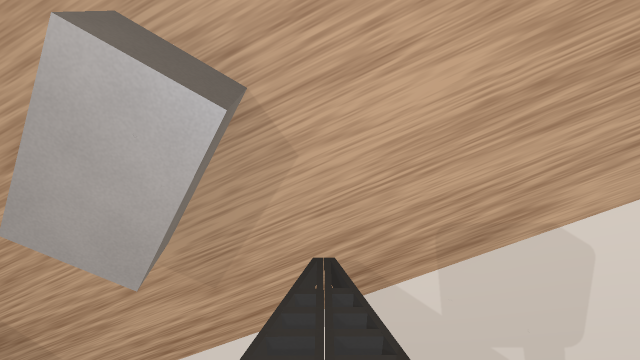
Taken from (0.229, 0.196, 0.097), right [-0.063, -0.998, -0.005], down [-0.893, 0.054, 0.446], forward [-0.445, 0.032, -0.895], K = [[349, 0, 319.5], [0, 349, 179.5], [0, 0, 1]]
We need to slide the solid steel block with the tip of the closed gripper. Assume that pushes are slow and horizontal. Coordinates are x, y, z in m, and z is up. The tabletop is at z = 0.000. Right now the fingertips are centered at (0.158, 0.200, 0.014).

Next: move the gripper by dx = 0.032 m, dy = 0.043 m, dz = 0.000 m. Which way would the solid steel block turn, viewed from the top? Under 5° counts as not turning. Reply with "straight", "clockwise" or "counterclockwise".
straight

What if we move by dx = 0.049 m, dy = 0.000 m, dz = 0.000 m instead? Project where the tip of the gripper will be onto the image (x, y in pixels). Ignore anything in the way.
(312, 108)
